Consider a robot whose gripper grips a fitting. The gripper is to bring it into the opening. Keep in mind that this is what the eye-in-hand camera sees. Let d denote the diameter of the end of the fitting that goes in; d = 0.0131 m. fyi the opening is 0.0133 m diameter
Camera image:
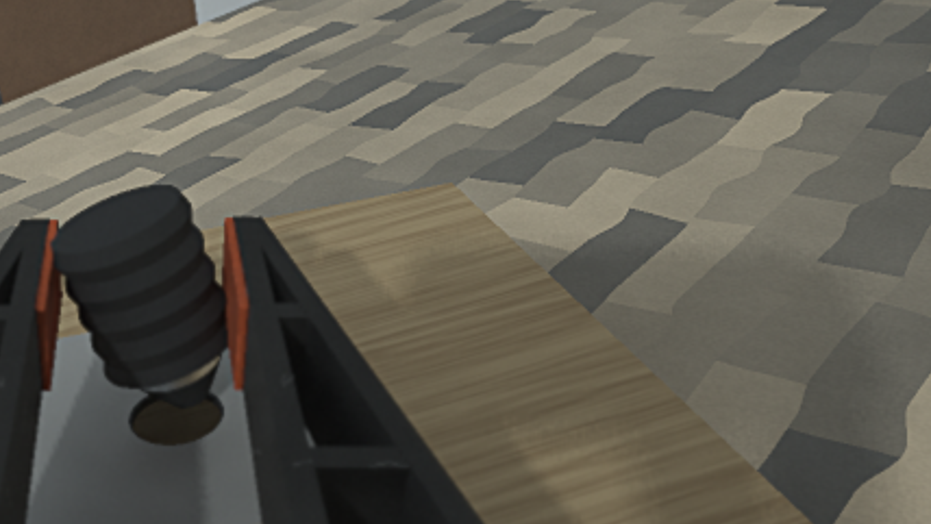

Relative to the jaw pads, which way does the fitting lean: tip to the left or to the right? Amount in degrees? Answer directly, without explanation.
Right, 21.0°
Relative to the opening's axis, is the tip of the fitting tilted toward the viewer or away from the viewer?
Toward
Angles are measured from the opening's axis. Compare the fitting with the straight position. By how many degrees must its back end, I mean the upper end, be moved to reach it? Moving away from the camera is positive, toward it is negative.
-4.9°
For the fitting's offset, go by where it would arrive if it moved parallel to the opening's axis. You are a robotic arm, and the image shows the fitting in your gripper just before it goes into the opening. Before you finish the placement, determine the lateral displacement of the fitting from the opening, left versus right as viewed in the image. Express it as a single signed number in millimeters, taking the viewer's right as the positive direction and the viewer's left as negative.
+2.6 mm
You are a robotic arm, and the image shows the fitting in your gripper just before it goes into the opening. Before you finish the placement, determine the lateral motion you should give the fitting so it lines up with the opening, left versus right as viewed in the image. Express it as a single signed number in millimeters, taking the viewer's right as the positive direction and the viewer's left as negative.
-2.6 mm
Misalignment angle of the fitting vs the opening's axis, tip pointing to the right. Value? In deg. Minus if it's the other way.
12.4
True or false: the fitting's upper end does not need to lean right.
false
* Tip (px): (191, 396)
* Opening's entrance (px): (176, 414)
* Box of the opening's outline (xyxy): [131, 388, 221, 443]
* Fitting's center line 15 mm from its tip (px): (154, 310)
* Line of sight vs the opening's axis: 53.2°
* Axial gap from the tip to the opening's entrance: 2.9 mm
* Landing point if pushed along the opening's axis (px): (193, 412)
